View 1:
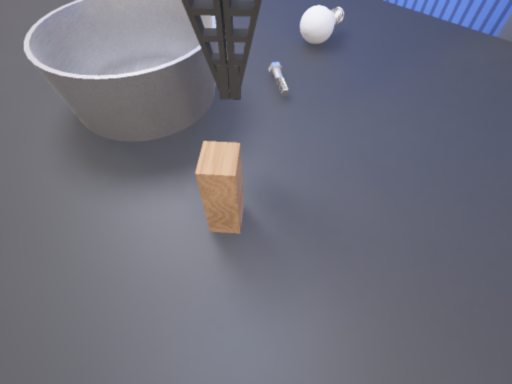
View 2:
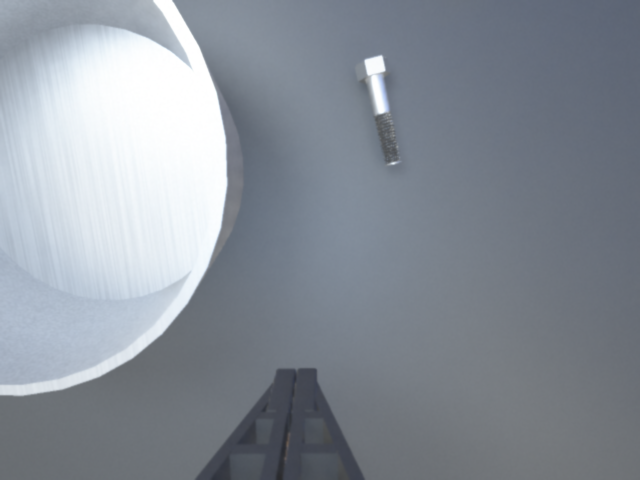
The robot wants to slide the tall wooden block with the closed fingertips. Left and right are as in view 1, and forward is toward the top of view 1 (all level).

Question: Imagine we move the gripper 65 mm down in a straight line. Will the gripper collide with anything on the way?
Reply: Yes.
